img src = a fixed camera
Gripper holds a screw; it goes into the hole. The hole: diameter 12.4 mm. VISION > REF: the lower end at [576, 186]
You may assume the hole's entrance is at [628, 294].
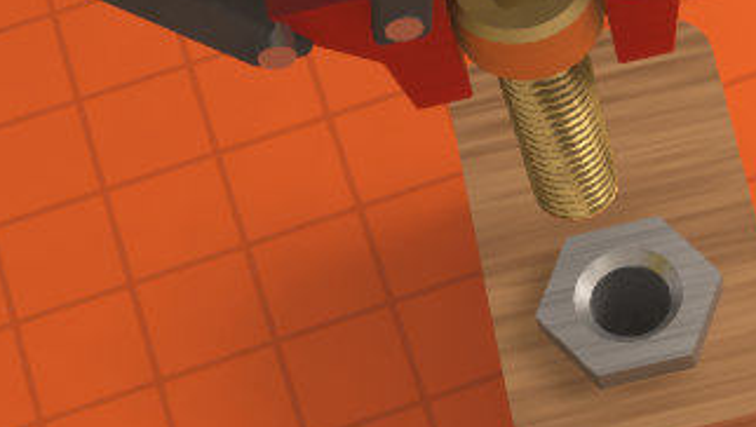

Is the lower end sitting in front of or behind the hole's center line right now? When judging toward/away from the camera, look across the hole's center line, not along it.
In front
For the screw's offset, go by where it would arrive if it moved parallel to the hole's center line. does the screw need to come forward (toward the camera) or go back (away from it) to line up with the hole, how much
back, 4.5 mm
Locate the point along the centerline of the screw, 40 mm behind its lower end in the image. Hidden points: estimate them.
[531, 20]
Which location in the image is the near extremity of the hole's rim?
[637, 329]
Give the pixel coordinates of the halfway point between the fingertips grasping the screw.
[539, 49]
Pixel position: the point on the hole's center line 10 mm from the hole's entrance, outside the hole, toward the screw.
[620, 261]
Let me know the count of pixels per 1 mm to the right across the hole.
6.7
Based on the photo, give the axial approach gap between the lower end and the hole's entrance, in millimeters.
39.1 mm
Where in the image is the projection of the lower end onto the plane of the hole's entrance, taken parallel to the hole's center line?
[613, 325]
